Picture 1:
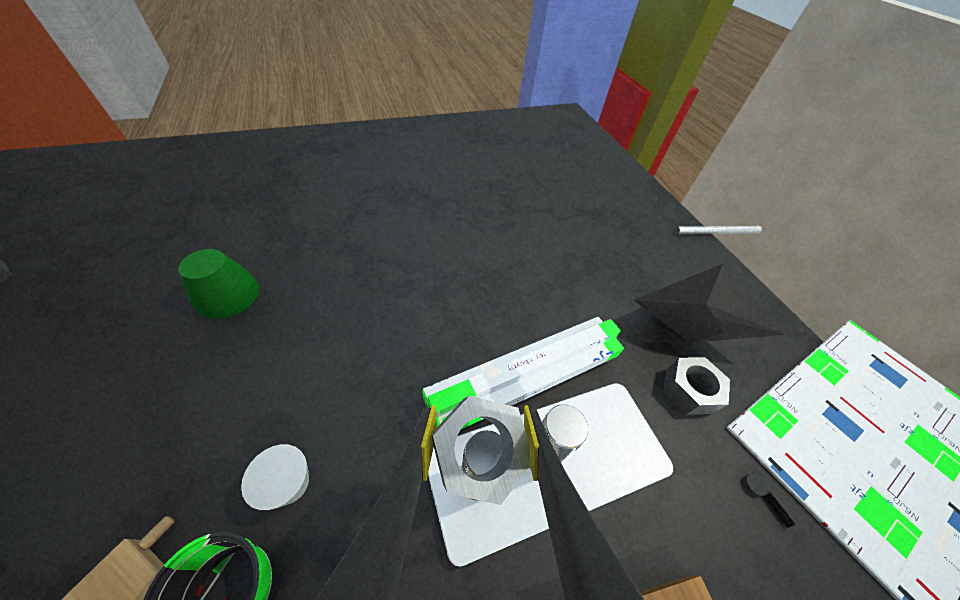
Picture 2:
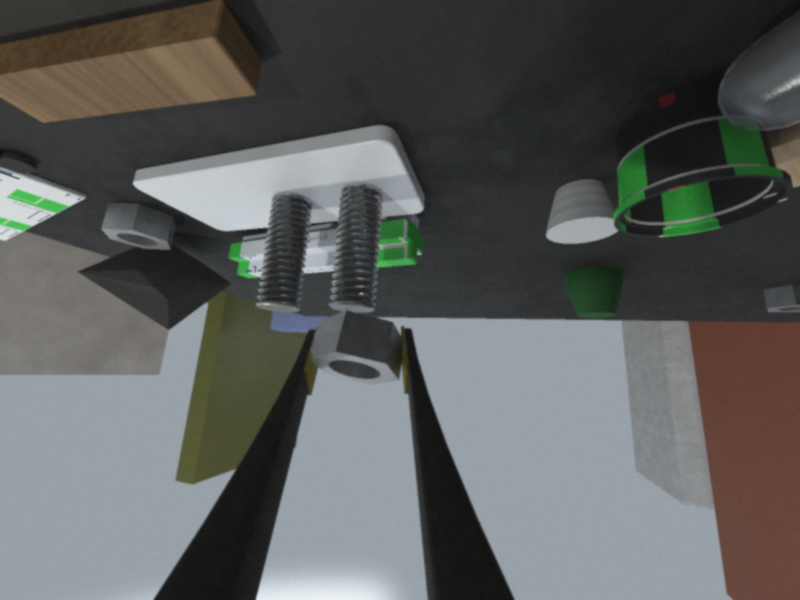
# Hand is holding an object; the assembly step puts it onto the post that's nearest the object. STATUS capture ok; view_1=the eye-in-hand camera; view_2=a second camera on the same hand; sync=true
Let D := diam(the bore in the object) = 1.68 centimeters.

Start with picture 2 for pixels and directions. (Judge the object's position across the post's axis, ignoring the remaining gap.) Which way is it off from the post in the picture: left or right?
Right
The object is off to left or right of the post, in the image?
Right
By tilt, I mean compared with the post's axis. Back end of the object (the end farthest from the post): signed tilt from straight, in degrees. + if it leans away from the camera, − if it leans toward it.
-17°
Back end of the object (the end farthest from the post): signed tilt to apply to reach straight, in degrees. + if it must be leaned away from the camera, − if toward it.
17°
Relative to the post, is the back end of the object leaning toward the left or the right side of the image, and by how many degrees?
Toward the left side, 8 degrees
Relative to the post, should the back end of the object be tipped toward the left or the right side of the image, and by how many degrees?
Toward the right side, 8 degrees
